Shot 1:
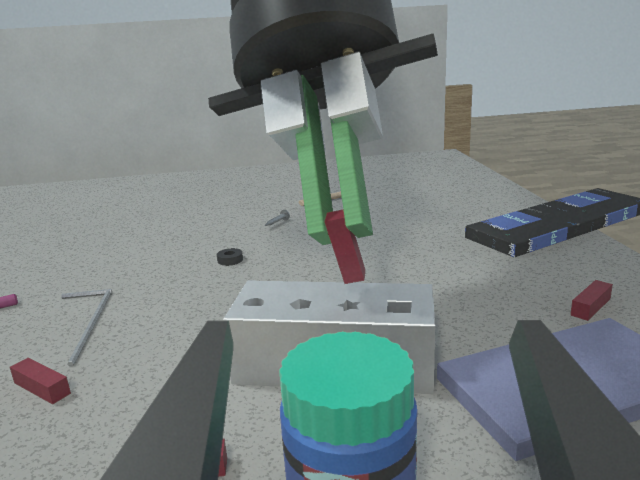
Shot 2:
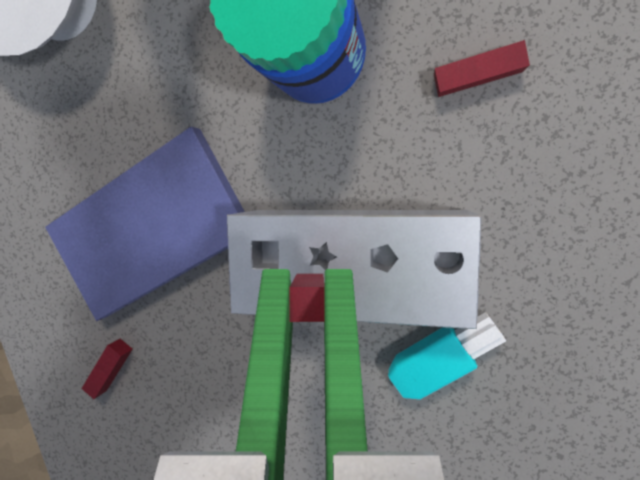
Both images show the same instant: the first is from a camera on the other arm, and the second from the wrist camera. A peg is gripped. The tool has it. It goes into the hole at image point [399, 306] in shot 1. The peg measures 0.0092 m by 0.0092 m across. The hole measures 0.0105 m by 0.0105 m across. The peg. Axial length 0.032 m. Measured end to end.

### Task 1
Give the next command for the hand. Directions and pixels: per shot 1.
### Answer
Tilt the peg's rear end 13 degrees to the right and 6 degrees away from the viewer, pivoting on its leading end. Shift the peg 19.3 mm to the right and 10.2 mm toward the viewer. Then slide it straight in.
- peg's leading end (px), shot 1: (355, 277)
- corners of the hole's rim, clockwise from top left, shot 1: (387, 300), (411, 301), (411, 312), (386, 312)
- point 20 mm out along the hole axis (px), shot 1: (399, 265)
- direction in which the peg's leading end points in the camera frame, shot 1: [0.29, 0.86, 0.42]
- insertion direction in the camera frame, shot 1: [0.05, 0.93, 0.36]
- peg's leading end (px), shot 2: (310, 286)
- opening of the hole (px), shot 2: (264, 255)
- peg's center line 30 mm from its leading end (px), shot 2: (307, 303)
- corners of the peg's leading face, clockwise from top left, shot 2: (296, 273), (323, 273), (323, 300), (296, 300)
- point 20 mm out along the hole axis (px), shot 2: (242, 265)
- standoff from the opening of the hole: 9.8 mm
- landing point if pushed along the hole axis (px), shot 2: (316, 280)
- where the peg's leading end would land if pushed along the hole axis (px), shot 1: (355, 296)
